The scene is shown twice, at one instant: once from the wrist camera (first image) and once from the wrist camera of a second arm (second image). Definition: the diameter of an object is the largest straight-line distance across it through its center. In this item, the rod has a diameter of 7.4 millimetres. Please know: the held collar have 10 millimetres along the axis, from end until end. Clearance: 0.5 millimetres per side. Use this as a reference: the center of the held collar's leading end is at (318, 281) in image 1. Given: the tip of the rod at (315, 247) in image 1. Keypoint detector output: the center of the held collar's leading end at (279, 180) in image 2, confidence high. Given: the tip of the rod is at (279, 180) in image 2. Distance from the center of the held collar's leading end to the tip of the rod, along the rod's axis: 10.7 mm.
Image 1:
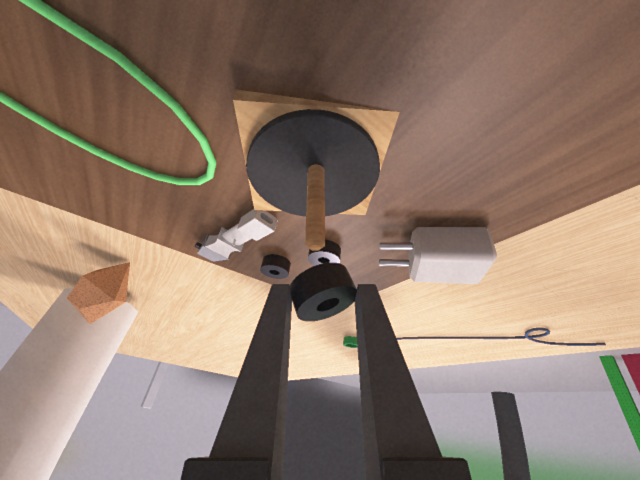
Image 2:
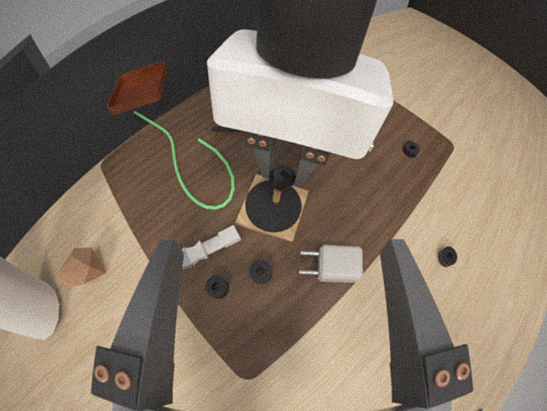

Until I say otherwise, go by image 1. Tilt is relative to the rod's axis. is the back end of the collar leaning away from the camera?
no

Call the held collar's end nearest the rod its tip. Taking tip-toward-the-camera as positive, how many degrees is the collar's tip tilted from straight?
-6 degrees

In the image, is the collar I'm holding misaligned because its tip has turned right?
No

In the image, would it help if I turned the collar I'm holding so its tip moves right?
Yes

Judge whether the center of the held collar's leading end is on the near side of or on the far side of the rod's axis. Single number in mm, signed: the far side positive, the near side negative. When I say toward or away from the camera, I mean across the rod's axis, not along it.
5.4

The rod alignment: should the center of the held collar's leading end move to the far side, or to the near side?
Near side

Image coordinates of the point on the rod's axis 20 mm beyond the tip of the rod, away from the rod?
(314, 300)

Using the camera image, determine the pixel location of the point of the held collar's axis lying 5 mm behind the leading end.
(323, 293)

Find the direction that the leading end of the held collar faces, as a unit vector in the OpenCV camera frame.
[-0.33, -0.73, 0.59]

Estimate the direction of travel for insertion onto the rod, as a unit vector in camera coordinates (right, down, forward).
[0.00, -0.83, 0.56]

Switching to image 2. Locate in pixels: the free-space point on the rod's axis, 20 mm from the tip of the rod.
(280, 169)

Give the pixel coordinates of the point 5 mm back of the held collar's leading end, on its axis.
(282, 177)

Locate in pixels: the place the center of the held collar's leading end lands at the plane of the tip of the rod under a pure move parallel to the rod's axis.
(279, 186)

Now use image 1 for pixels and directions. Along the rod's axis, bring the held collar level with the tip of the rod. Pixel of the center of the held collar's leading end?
(318, 255)

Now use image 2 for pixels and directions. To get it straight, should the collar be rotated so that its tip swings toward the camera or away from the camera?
Away from the camera
